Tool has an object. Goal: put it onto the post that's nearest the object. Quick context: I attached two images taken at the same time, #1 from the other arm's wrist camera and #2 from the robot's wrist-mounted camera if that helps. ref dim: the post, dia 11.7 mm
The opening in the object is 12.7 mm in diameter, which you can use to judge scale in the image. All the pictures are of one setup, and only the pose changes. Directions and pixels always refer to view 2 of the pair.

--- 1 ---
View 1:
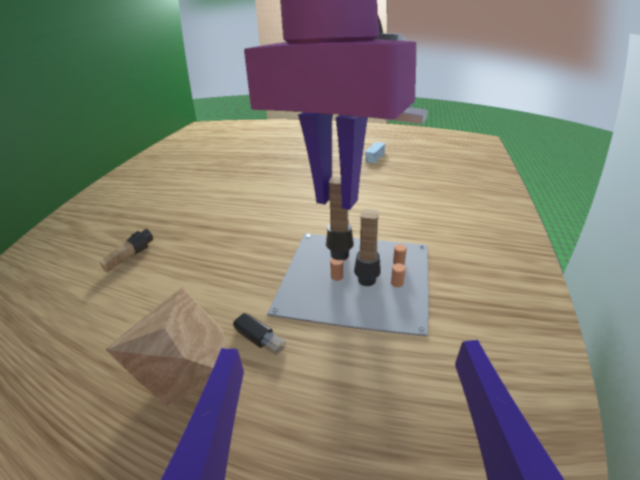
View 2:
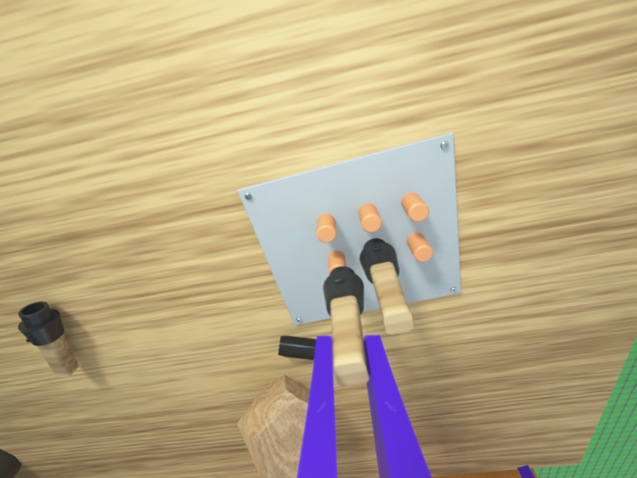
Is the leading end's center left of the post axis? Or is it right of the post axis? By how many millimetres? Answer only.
right, 2.7 mm
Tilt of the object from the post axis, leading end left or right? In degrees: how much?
right, 0.5°
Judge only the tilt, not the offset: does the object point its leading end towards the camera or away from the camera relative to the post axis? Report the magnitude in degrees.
away, 2.5°
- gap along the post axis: 6.3 mm

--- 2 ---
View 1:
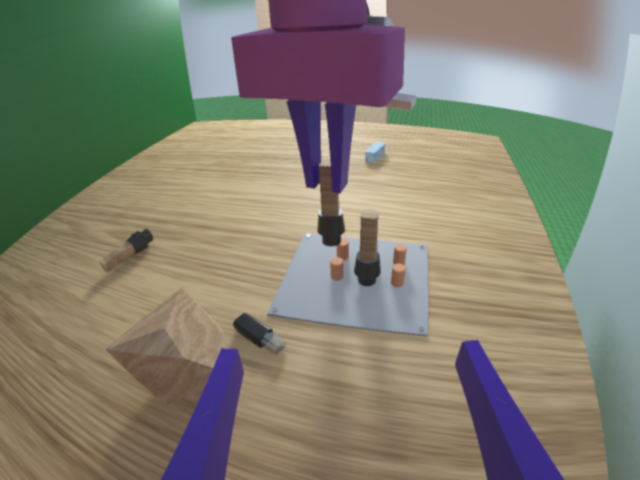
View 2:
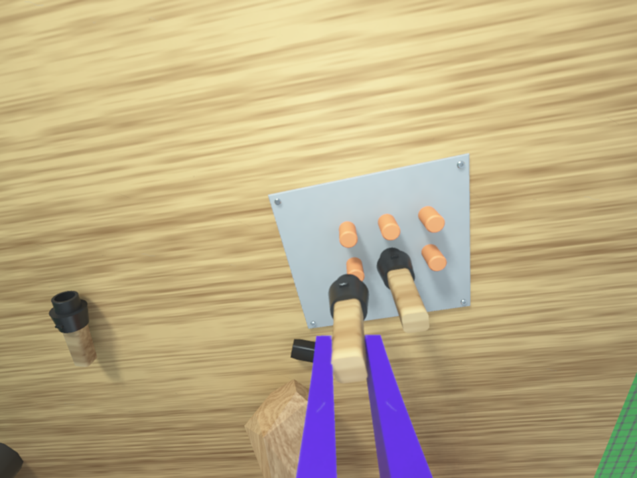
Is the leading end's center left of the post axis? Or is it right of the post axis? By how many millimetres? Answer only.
left, 5.3 mm
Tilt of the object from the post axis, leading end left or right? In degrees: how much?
right, 1.9°
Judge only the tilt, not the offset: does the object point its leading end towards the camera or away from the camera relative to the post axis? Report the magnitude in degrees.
away, 5.5°
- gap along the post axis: 15.9 mm

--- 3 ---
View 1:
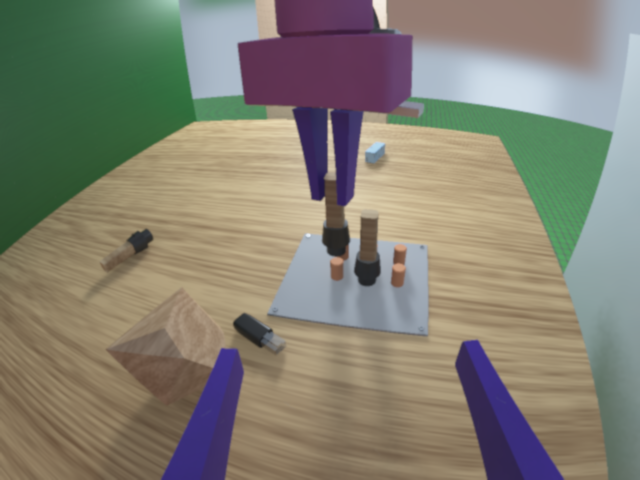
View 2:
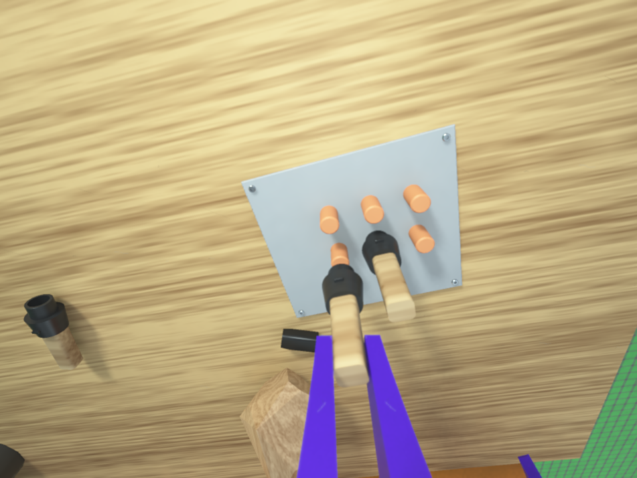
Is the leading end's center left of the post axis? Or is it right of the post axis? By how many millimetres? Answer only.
0.0 mm
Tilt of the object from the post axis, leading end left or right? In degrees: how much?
0.0°
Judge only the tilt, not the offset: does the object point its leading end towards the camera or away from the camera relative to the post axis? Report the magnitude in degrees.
0.0°
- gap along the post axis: 10.9 mm

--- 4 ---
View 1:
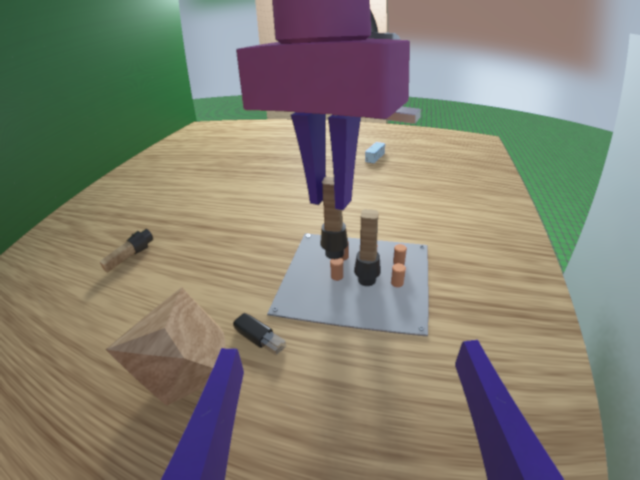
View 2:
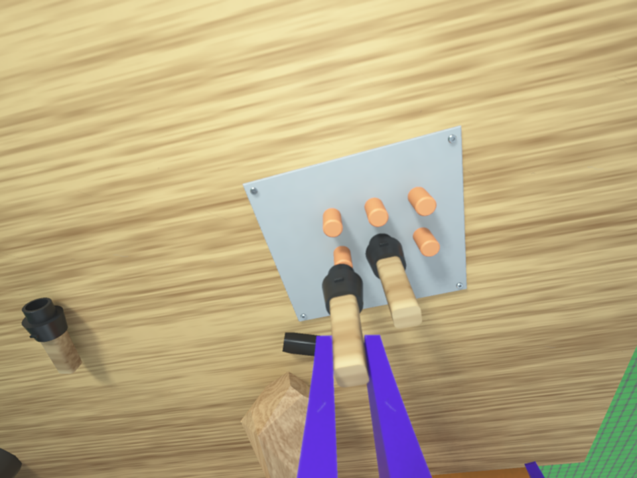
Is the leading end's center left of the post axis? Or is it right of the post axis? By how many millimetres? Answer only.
left, 1.8 mm
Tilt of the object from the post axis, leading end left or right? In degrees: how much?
0.0°
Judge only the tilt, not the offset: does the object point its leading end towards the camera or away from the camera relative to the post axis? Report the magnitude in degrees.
0.0°
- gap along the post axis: 7.0 mm

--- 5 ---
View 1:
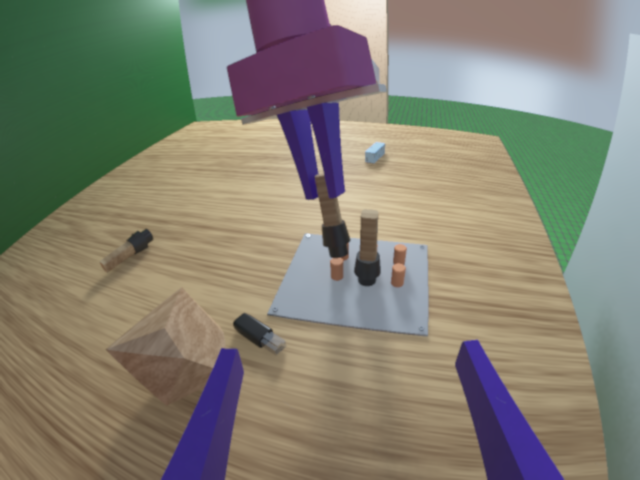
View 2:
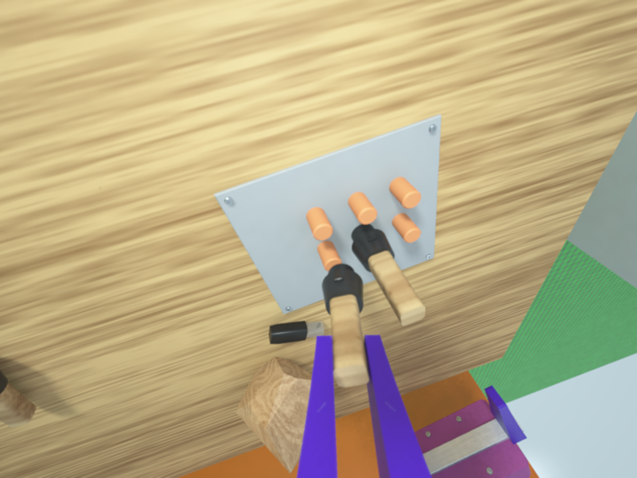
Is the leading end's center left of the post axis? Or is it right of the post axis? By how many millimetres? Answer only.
right, 2.4 mm
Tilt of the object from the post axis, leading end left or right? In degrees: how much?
right, 10.8°
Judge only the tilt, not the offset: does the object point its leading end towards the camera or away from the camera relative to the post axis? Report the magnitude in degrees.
away, 15.6°
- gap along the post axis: 8.0 mm
